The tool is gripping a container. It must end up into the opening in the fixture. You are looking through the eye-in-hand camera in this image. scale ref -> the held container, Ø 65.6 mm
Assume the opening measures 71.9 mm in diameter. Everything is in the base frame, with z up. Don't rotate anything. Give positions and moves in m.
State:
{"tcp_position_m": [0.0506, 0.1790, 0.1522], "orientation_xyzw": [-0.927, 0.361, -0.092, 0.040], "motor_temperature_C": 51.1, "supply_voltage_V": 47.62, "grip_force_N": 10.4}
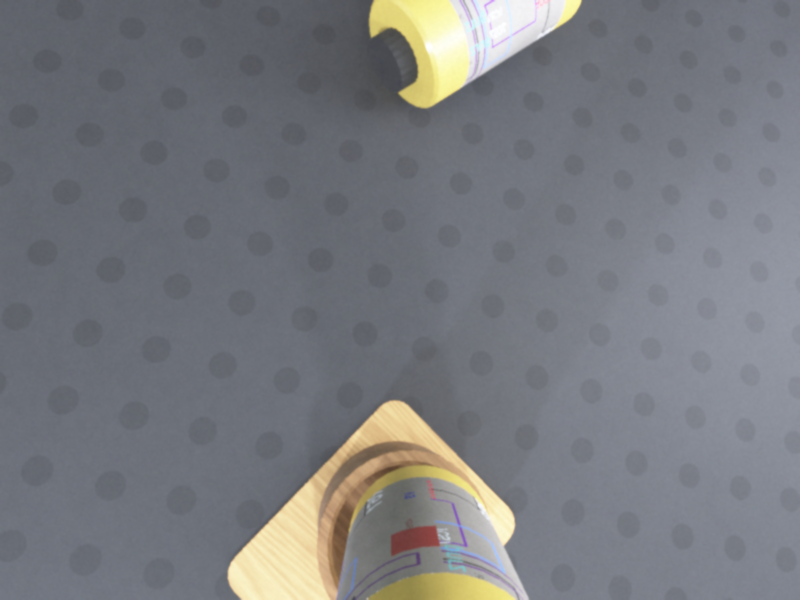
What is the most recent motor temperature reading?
51.1 C
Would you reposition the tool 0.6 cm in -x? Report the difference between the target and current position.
[-0.0060, 0.0000, 0.0000]
